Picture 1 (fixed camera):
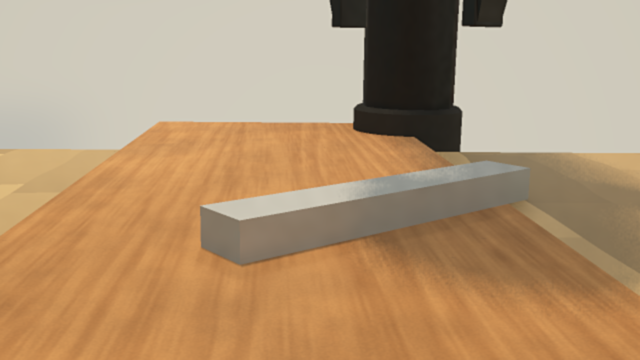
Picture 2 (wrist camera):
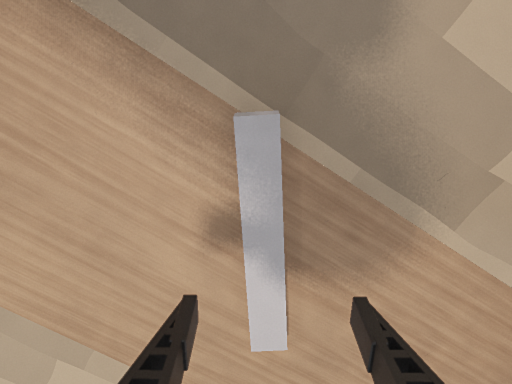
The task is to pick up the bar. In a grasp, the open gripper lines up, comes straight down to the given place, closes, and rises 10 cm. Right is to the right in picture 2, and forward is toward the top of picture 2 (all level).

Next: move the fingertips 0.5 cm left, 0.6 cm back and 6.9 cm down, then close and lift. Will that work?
Yes
